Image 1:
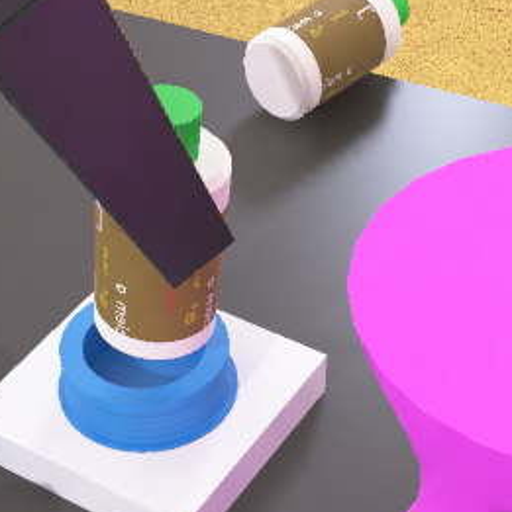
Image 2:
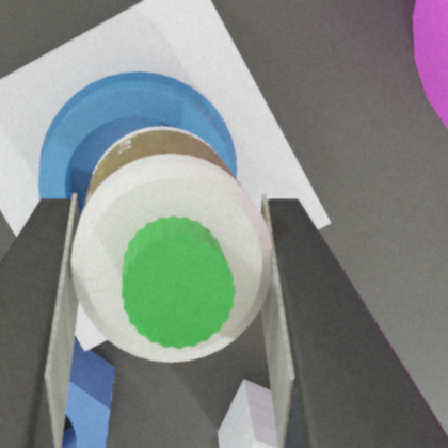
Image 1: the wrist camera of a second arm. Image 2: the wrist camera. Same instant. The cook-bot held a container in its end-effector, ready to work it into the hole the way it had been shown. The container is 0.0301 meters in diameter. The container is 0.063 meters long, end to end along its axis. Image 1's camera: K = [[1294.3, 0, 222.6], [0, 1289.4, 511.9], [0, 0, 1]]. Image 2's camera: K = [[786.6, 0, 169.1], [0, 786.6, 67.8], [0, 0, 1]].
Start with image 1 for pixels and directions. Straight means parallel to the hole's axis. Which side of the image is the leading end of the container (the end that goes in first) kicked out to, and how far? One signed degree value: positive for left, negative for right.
6°
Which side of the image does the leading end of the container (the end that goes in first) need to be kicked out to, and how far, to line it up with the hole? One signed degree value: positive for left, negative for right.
-6°
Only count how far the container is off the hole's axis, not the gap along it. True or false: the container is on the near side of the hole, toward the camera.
True
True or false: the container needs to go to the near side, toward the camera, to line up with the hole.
False
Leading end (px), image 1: (154, 322)
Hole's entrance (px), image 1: (144, 344)
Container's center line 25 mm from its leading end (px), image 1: (159, 244)
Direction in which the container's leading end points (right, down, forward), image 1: [-0.08, 0.62, 0.78]
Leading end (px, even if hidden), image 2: (160, 196)
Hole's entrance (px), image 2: (135, 186)
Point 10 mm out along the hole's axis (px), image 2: (133, 199)
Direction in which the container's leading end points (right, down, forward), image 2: [-0.05, -0.04, 1.00]
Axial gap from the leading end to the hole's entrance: 11.5 mm
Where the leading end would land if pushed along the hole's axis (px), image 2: (161, 181)
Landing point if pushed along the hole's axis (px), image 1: (157, 355)
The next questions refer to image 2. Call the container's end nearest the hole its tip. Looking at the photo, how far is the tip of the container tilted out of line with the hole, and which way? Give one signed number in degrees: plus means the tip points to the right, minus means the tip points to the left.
-2°
